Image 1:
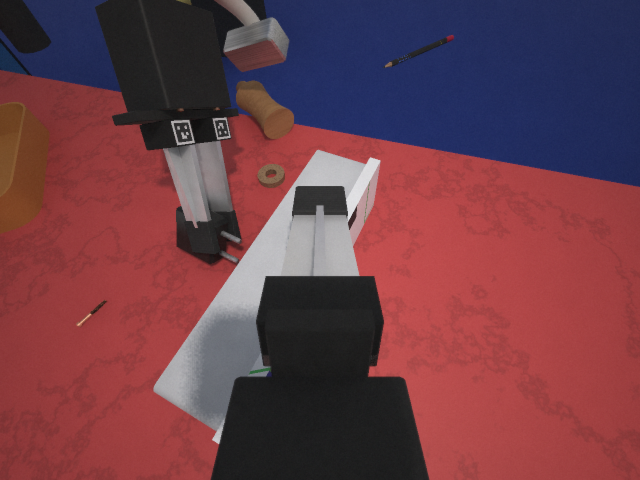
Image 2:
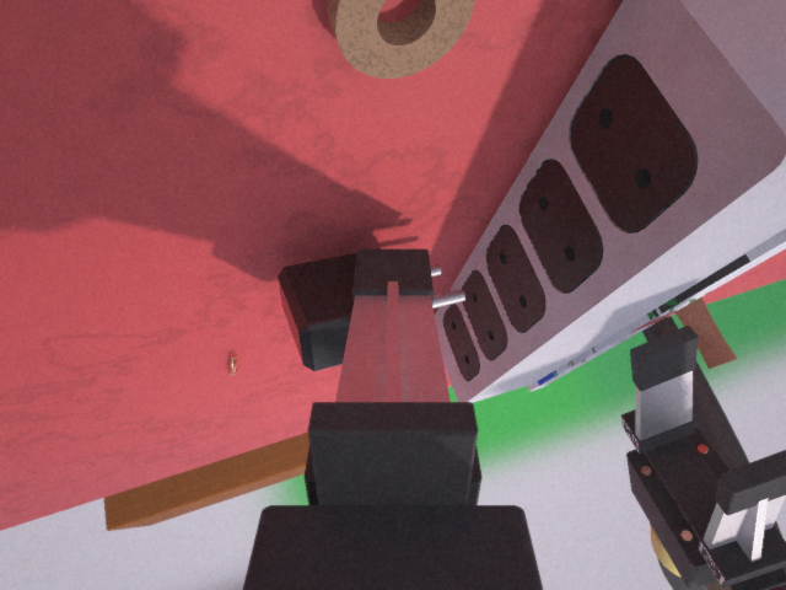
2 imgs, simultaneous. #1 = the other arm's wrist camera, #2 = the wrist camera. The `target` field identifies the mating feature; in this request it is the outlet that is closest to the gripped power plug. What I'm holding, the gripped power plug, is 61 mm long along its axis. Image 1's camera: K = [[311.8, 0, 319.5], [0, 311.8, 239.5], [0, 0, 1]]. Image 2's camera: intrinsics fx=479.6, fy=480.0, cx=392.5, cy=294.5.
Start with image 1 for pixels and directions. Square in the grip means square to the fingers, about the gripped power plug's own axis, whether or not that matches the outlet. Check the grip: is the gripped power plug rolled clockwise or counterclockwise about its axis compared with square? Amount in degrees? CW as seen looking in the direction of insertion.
0°

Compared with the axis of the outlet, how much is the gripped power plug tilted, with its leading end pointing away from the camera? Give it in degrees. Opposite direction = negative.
0

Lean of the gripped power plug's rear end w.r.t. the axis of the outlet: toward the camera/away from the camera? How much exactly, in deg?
0°

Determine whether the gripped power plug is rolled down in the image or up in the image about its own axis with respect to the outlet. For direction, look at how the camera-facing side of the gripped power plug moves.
Up

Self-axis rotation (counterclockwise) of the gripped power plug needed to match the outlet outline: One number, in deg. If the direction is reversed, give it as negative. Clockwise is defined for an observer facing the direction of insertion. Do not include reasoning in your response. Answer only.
-32

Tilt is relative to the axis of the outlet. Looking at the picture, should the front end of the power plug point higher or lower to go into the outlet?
higher

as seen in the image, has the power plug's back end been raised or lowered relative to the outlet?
it's been raised.

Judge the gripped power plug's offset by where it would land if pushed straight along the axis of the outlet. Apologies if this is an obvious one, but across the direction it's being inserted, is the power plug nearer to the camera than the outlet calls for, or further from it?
further

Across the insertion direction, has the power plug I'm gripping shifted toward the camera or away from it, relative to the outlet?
It has shifted away from the camera.

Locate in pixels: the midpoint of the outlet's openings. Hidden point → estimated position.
(263, 257)

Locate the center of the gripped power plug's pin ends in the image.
(239, 251)

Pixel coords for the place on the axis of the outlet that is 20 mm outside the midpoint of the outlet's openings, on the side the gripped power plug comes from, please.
(241, 248)

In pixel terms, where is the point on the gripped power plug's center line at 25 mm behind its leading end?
(215, 239)

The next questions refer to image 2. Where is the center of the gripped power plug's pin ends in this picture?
(451, 281)

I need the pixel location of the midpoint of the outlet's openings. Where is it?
(512, 279)

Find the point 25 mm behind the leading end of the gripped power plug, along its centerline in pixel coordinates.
(388, 295)

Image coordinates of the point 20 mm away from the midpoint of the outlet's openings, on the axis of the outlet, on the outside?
(465, 291)

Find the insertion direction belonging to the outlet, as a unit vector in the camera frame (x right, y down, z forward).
[0.94, -0.22, 0.26]

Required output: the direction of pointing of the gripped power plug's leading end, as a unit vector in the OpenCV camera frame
[0.93, -0.21, 0.31]

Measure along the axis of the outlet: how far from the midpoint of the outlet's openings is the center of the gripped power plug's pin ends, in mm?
23 mm

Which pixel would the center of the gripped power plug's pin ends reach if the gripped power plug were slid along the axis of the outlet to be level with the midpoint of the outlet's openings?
(505, 268)

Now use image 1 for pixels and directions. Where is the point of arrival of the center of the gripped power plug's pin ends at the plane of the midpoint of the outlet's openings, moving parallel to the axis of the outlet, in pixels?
(263, 262)

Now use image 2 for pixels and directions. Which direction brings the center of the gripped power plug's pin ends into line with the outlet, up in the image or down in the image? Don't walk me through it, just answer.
Down

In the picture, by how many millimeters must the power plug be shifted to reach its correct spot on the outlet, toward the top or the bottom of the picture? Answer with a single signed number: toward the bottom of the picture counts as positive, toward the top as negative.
+5 mm

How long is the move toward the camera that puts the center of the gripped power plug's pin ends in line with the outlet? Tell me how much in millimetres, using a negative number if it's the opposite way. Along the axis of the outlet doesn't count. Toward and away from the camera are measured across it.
4

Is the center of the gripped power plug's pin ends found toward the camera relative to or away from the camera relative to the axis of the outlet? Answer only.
Away
